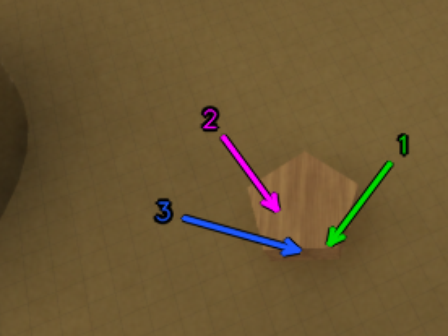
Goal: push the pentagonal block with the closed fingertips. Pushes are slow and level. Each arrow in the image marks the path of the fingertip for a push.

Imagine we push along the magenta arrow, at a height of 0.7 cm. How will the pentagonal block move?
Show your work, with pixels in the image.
The push goes from [223, 137] to [276, 209].
In the image, it goes mostly down.
The center of mass is at [304, 209].
The push's line passes left of the center of mass.
Pushing down, left of the center of mass, turns it counterclockwise.
Answer: It slides, and turns counterclockwise by about 40° (seen from above).
